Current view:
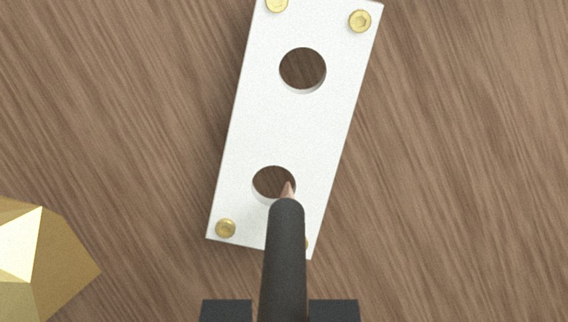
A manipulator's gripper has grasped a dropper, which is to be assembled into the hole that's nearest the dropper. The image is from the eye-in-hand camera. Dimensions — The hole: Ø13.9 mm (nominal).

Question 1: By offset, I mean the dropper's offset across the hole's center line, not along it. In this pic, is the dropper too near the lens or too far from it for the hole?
Too near
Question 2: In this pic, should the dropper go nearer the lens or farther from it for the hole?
Farther
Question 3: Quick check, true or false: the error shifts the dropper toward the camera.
True
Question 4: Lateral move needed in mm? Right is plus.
-4.4 mm
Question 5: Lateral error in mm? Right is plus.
4.4 mm
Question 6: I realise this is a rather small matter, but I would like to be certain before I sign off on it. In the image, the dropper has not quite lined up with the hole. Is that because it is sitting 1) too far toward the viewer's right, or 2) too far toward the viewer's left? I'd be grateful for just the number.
1
